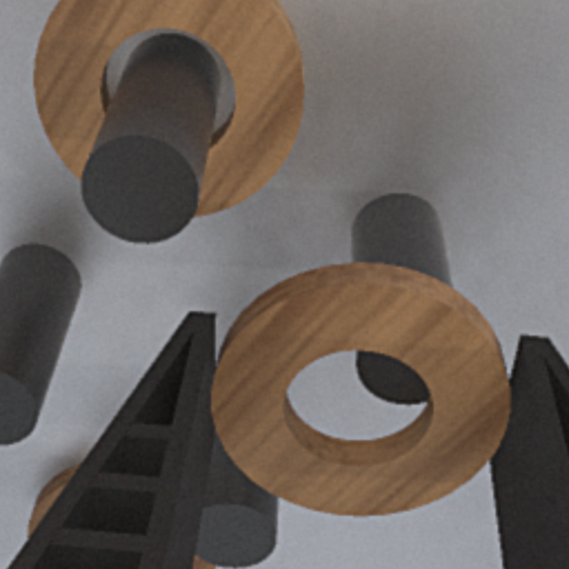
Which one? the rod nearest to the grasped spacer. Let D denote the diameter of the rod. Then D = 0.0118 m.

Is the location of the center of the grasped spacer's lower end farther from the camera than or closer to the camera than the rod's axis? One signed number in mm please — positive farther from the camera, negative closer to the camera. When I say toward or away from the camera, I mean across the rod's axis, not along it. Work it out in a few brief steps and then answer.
Leading end at [357, 385], rod at [410, 362]
Gap along the axis ≈ 0.6 mm
Pushed straight on, it lands at [357, 382]
Its miss has a component of 15.1 px farther from the camera
Scale that way ≈ 7.25 px/mm
Offset = 15.1 / 7.25 = 2.1 mm
Answer: 2.1
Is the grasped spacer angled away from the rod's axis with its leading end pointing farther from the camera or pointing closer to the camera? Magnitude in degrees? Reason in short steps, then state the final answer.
Leading end at [357, 385]
10 mm back along its center line: [357, 444]
If it were straight, that would be at [360, 444]
The difference has a component of 0.4 px closer to the camera
At about 7.33 px/mm, that's 0.4 / 7.33 = 0.1 mm
Its tail end leans asin(0.1 / 10) = 1° that way, so its leading end points farther from the camera
Answer: farther, 1 deg
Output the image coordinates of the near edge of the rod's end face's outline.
[407, 318]
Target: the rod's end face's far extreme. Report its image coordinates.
[412, 404]
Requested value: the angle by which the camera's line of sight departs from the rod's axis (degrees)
37 deg
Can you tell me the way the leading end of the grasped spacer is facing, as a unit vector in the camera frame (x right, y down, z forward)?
[0.11, -0.63, 0.77]
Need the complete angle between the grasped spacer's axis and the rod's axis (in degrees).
2 deg
